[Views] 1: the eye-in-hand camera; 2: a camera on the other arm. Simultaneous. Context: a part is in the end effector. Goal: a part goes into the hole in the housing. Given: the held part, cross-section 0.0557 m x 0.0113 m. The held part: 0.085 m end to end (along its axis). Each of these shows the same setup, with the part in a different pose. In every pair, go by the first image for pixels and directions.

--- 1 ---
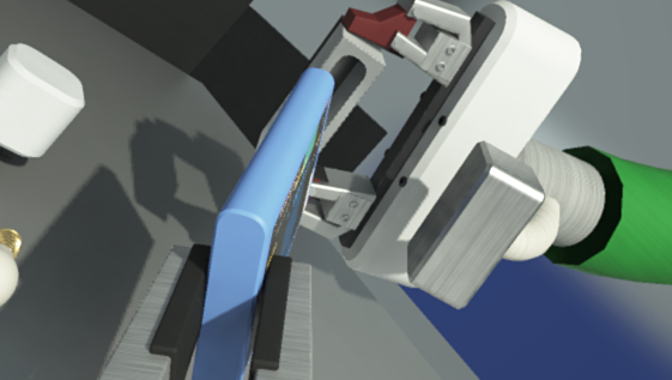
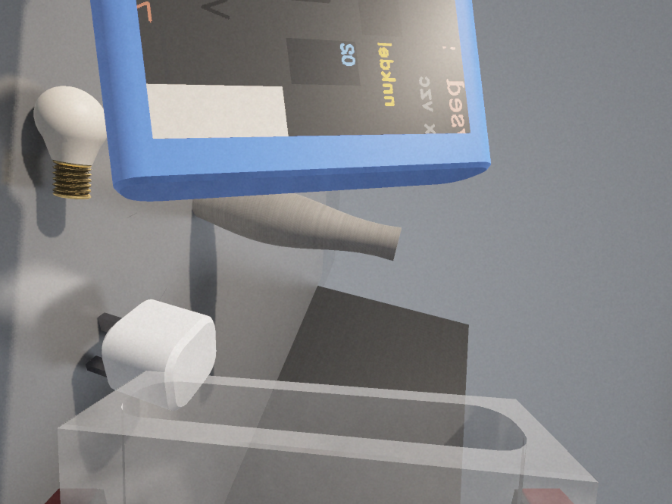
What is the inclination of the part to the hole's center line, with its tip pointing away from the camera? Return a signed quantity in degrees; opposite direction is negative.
-6

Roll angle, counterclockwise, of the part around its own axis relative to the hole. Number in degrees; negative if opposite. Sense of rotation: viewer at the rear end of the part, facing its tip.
+23
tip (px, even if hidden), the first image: (304, 141)
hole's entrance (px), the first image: (316, 115)
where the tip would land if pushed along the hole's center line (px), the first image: (308, 110)

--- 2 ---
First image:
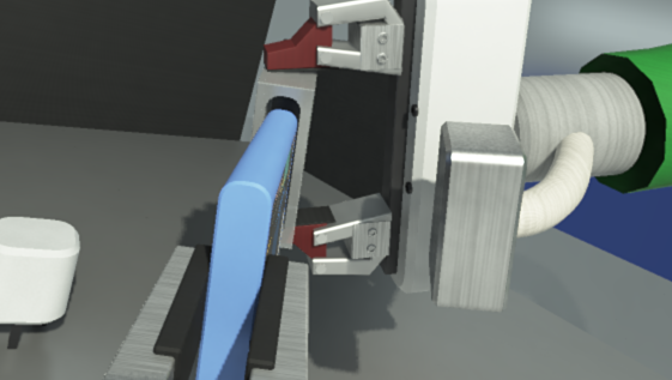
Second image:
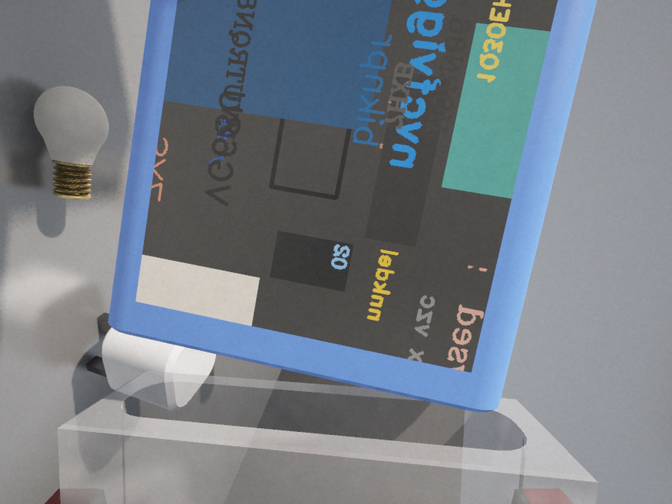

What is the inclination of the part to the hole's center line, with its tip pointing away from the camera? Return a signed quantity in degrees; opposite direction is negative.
+8

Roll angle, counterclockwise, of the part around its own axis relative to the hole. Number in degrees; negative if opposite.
0
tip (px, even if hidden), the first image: (272, 185)
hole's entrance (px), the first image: (275, 169)
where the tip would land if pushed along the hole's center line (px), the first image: (274, 176)

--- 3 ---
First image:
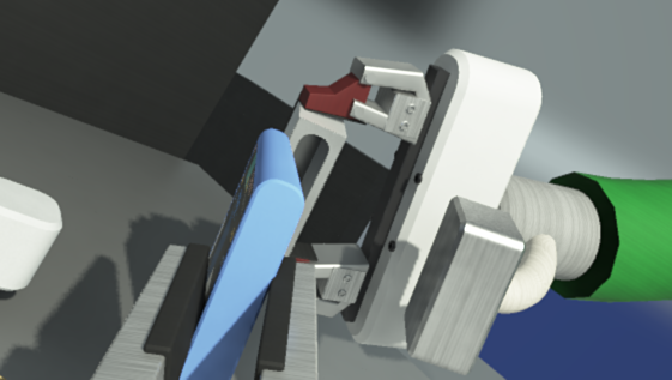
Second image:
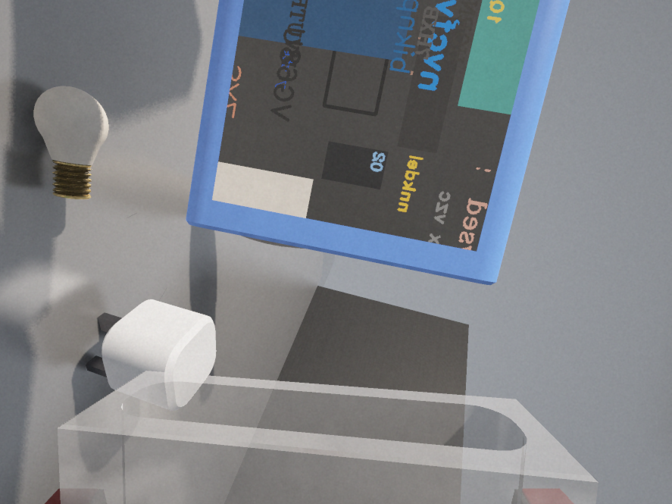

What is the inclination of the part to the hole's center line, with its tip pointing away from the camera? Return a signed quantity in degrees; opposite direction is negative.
+9

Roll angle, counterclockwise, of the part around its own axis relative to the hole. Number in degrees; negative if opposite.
+1
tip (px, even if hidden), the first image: (248, 202)
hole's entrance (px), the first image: (289, 198)
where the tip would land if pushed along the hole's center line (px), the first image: (254, 179)
